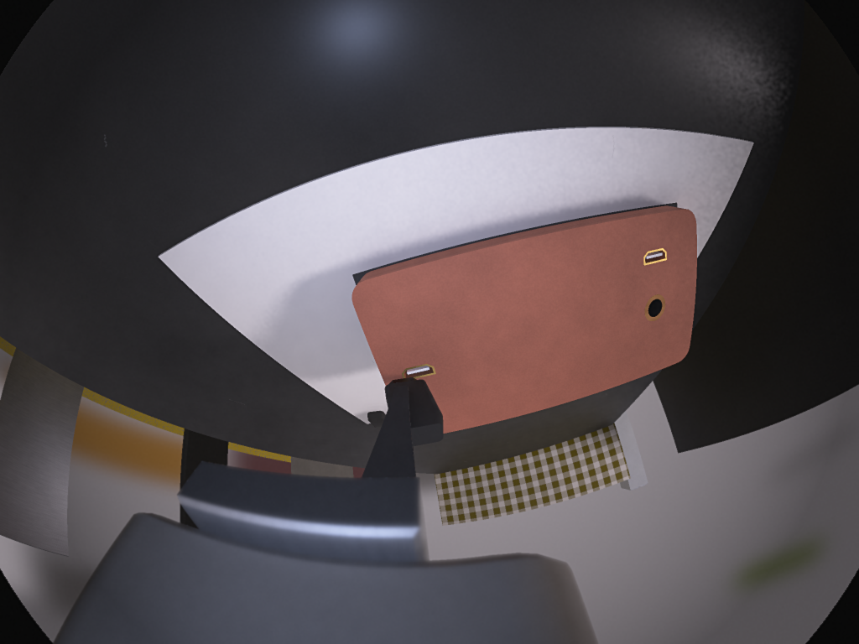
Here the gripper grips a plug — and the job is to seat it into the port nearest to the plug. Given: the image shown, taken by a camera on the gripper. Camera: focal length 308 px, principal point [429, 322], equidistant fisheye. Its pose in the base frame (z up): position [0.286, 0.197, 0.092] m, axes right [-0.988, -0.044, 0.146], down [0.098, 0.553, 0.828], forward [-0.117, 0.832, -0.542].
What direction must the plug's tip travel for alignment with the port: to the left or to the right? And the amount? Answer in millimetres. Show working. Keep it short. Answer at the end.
Tip at [402, 382], port at [418, 371]
Gap along the axis ≈ 3.0 mm
Pushed straight in, it lands at [403, 379]
Its miss has a component of 14.0 px to the left
Scale that way ≈ 2.04 px/mm
Offset = 14.0 / 2.04 = 6.9 mm
So: 6.9 mm right
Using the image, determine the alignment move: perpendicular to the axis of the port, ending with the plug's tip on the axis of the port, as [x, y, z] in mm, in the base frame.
[-7.5, -4.0, -1.2]
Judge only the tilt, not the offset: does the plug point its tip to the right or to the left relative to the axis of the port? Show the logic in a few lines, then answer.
Tip at [402, 382]
30 mm back along its center line: [414, 414]
If it were straight, that would be at [397, 423]
The difference has a component of 16.0 px to the right
At about 2.48 px/mm, that's 16.0 / 2.48 = 6.5 mm
Its back end leans asin(6.5 / 30) = 13° that way, so its tip points to the left
So: left
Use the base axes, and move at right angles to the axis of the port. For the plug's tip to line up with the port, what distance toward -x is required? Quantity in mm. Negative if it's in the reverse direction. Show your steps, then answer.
Move to the right ≈ 6.9 mm, along [-0.98, 0.05, 0.21]
Move away from the viewer ≈ -5.1 mm, along [0.16, 0.84, 0.52]
x: 6.9 × -0.98 + -5.1 × 0.16 = -7.6 mm
So: +7.6
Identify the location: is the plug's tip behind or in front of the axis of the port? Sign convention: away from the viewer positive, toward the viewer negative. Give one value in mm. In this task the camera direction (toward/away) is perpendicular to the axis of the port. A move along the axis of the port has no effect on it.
+5.1
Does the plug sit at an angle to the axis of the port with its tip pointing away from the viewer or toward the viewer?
away
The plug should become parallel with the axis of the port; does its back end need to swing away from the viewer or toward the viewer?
away
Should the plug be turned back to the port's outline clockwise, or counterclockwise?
counterclockwise
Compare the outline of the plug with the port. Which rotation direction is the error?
Clockwise
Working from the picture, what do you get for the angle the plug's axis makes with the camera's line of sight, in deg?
28
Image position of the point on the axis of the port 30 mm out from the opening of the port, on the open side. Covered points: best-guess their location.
[415, 411]
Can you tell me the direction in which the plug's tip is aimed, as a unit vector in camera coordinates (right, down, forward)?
[-0.23, -0.26, 0.94]
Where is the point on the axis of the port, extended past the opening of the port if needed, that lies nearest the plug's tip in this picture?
[417, 375]
